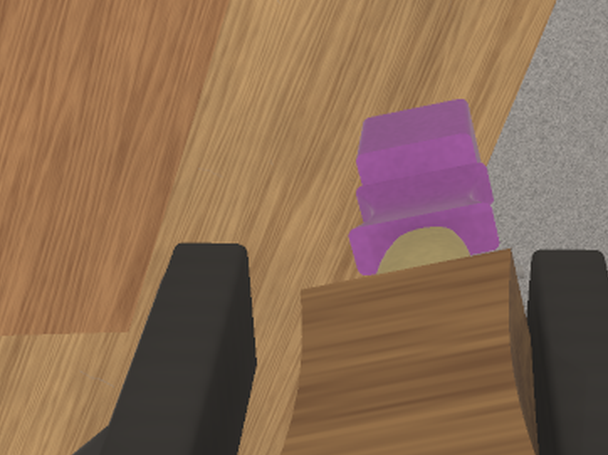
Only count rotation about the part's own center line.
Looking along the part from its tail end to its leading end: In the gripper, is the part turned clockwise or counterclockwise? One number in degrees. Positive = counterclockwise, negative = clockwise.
14
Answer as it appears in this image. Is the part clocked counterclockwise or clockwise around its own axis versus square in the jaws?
counterclockwise
